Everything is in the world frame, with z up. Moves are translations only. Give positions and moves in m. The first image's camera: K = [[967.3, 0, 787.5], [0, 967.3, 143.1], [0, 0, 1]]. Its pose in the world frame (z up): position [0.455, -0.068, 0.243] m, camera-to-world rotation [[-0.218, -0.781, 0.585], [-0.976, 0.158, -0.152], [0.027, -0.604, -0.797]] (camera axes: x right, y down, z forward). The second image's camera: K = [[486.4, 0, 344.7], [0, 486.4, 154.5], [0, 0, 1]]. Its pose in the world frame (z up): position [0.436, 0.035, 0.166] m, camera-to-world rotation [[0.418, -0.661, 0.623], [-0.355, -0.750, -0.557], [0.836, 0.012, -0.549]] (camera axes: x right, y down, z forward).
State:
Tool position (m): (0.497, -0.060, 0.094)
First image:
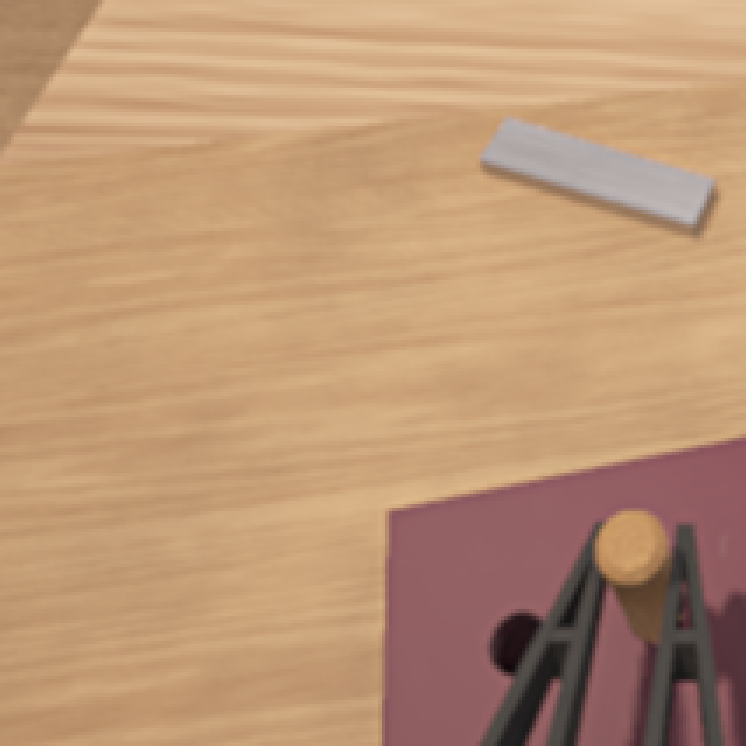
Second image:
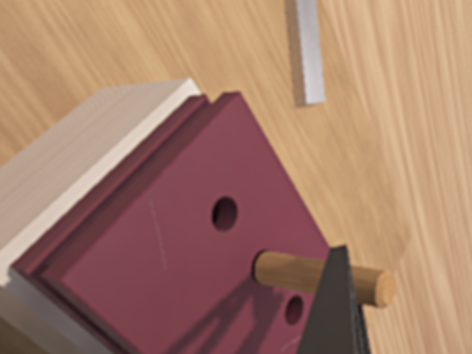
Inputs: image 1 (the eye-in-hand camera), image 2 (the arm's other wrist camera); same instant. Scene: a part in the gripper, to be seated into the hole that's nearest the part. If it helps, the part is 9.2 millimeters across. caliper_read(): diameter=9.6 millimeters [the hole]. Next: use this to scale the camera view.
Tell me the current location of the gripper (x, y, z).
(0.497, -0.060, 0.094)
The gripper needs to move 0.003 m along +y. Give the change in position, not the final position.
(0.000, 0.003, 0.000)
